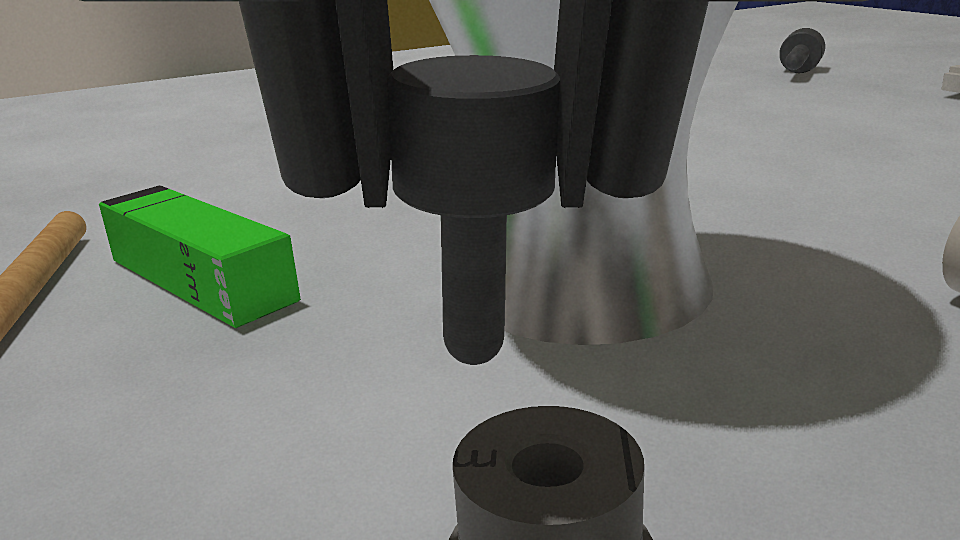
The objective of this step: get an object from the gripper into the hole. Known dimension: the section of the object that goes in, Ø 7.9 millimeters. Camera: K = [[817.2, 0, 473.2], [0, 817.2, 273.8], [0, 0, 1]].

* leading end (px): (473,359)
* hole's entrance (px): (547,459)
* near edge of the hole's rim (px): (550,482)
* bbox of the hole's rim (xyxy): [511, 437, 583, 481]
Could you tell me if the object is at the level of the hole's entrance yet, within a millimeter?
no
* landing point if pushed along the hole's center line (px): (477,410)
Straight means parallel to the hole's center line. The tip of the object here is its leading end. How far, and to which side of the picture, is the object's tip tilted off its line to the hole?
3.5° to the left
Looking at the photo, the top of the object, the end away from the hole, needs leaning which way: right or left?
left
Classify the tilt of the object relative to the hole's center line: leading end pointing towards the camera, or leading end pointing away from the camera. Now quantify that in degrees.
away, 2.3 degrees
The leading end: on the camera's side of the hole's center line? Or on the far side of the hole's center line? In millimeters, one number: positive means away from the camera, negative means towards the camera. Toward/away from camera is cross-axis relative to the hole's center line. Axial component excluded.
11.2
